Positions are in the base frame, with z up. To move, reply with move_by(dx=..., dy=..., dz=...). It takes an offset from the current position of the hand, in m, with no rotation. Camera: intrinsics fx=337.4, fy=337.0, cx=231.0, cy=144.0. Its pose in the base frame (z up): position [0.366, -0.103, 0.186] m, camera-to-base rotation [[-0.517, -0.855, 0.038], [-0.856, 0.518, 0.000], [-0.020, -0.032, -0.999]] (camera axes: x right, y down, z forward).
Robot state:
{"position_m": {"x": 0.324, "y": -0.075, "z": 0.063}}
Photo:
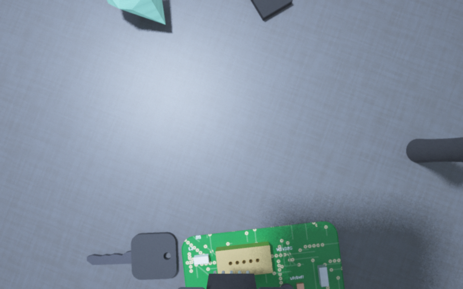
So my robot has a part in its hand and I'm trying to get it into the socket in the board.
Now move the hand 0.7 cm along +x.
move_by(dx=0.007, dy=0.000, dz=0.000)
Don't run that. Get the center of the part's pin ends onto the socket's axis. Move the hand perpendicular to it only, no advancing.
move_by(dx=-0.007, dy=-0.003, dz=0.000)
